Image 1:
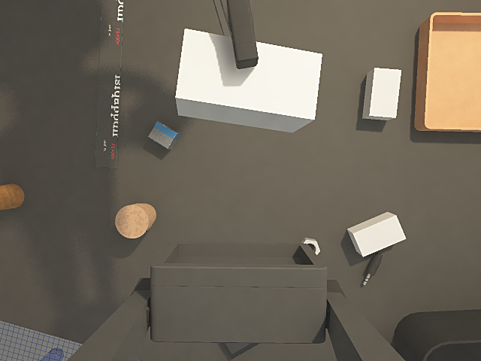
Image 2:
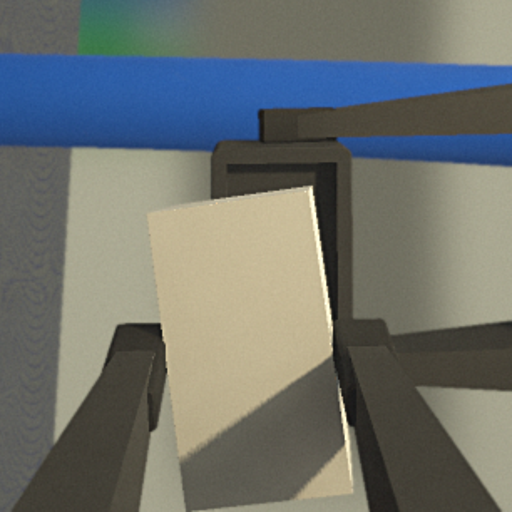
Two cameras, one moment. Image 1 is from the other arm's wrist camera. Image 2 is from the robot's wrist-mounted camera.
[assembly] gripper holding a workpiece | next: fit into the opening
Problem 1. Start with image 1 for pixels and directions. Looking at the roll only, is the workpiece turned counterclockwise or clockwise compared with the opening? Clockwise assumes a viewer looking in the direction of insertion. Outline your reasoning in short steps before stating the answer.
Across its leading end, its midline runs from [176, 107] to [302, 126]
Matched to the opening, that would run from [177, 109] to [304, 125]
So it's rolled about 8° counterclockwise
=> Counterclockwise

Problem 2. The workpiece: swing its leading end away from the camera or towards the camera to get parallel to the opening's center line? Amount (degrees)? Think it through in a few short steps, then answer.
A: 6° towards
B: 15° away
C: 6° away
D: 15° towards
Leading end at [241, 117]
10 mm back along its center line: [244, 90]
If it were straight, that would be at [241, 89]
The difference has a component of 0.6 px away from the camera
At about 0.55 px/mm, that's 0.6 / 0.55 = 1.1 mm
Its tail end leans asin(1.1 / 10) = 6° that way, so its leading end points towards the camera
=> C

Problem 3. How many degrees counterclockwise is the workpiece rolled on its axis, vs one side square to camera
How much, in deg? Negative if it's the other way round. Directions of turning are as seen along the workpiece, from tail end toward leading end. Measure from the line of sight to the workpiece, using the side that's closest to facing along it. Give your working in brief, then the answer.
Across its leading end, its midline runs from [176, 107] to [302, 126]
Square to the camera, that would run from [177, 109] to [304, 125]
So it's rolled about 7° counterclockwise
=> +7

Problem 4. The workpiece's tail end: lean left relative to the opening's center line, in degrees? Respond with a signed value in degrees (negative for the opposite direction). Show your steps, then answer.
Leading end at [241, 117]
10 mm back along its center line: [244, 90]
If it were straight, that would be at [241, 89]
The difference has a component of 3.1 px right
At about 2.72 px/mm, that's 3.1 / 2.72 = 1.1 mm
Its tail end leans asin(1.1 / 10) = 6° that way, so its leading end points left
=> -6

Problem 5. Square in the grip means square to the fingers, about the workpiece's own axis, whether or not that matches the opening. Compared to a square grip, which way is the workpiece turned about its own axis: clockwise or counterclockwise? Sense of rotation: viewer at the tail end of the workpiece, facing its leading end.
Counterclockwise

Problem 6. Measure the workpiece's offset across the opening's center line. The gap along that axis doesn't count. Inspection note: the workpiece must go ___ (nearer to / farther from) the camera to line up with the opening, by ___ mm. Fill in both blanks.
Nearer to, 6.4 mm

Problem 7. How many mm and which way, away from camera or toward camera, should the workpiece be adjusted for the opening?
6.4 mm toward the camera.

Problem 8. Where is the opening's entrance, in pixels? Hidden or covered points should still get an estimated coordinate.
[238, 253]

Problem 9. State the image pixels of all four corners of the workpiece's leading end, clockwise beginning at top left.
[175, 97], [314, 119], [292, 132], [178, 115]

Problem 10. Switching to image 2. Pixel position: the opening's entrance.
[282, 259]

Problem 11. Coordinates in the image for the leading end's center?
[260, 320]

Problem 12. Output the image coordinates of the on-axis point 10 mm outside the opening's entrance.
[284, 269]

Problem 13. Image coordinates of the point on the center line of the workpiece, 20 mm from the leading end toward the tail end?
[249, 346]

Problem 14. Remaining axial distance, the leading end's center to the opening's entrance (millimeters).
48.7 mm

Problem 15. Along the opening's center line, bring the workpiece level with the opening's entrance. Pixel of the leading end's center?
[257, 258]

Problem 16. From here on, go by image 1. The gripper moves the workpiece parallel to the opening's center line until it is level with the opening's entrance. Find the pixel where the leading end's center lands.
[239, 248]
